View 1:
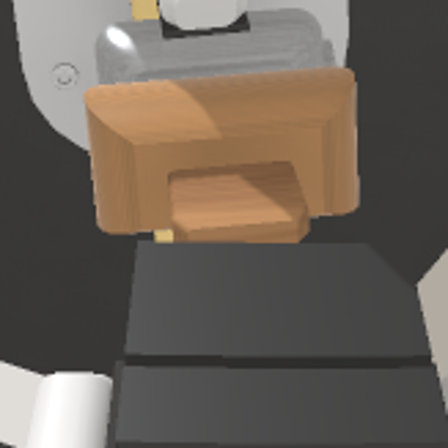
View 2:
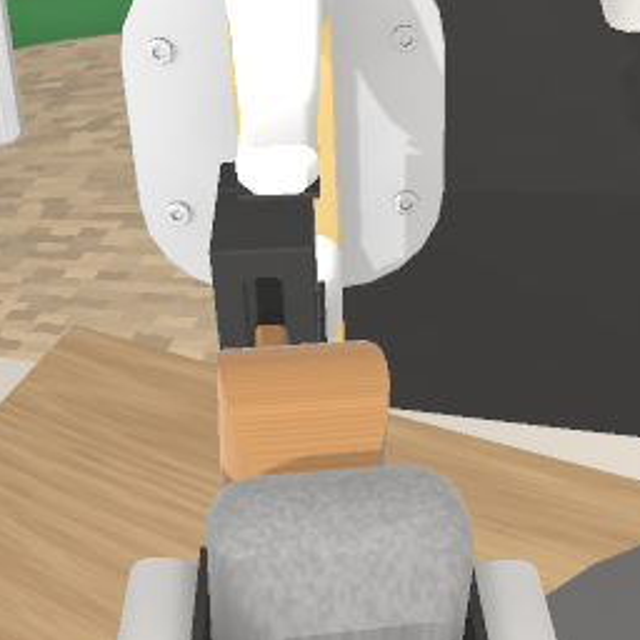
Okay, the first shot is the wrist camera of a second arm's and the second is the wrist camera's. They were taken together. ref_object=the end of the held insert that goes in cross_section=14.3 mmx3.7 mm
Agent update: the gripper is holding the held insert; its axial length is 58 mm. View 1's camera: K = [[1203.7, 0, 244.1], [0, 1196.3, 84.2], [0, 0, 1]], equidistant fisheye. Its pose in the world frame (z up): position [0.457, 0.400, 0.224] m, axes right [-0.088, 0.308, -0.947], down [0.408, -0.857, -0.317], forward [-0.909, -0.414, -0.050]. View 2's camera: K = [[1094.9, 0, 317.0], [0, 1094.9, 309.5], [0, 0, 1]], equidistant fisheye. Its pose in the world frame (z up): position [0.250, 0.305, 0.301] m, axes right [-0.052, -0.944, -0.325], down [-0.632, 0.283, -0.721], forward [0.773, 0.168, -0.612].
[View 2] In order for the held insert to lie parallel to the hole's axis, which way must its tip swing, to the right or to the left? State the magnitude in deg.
Right, 8°

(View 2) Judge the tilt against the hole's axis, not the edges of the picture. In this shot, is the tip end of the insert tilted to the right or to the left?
It's tilted to the left.

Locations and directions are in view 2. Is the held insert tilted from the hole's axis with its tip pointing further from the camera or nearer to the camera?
Further

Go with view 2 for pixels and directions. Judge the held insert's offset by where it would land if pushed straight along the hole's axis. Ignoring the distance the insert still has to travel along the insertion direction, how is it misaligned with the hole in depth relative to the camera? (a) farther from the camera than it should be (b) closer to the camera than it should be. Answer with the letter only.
b
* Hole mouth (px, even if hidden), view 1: [270, 301]
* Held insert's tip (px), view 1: [243, 237]
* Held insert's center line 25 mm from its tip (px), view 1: [224, 152]
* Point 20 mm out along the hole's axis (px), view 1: [264, 191]
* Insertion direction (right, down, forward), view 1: [0.01, 0.44, -0.90]
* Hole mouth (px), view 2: [267, 327]
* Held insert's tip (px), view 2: [268, 363]
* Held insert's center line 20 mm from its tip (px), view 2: [290, 456]
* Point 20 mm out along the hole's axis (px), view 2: [264, 421]
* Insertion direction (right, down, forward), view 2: [-0.02, -0.55, 0.83]
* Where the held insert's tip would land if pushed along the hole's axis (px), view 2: [269, 313]
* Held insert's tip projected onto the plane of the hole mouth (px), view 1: [245, 304]
